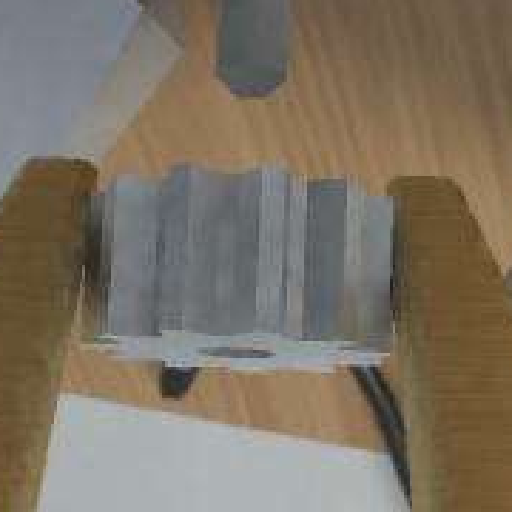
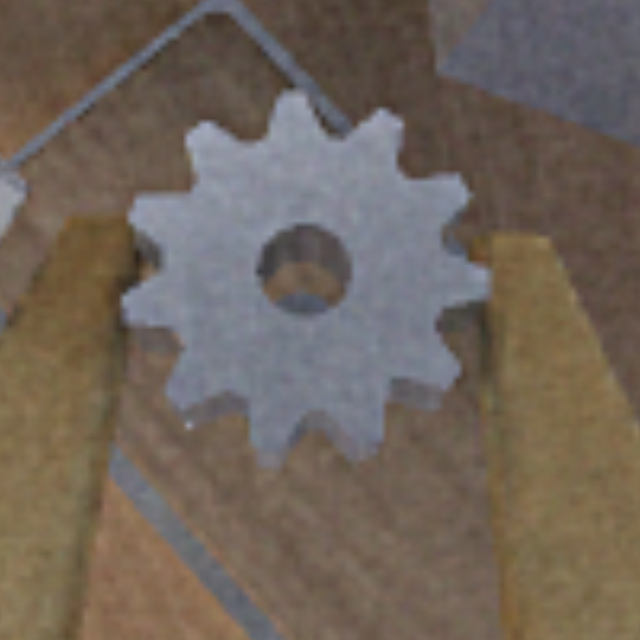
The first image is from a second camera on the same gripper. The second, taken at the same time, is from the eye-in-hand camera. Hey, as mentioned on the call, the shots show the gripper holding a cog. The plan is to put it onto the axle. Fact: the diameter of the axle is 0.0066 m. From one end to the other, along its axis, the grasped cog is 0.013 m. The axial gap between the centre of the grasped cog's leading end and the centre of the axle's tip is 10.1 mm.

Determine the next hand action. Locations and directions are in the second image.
It's lined up and straight, so slide it straight on.
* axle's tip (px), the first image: (250, 93)
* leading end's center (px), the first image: (244, 202)
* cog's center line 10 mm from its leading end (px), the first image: (239, 313)
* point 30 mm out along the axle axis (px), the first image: (234, 427)
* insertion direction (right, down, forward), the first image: [0.03, -0.97, 0.23]
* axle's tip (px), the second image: (301, 326)
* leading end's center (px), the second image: (302, 304)
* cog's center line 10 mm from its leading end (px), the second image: (304, 279)
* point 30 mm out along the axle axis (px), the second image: (304, 252)
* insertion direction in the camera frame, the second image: [-0.09, 0.21, 0.97]
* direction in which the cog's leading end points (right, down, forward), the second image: [-0.09, 0.21, 0.97]
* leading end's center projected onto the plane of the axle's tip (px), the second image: (302, 325)
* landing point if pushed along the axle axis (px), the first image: (250, 93)
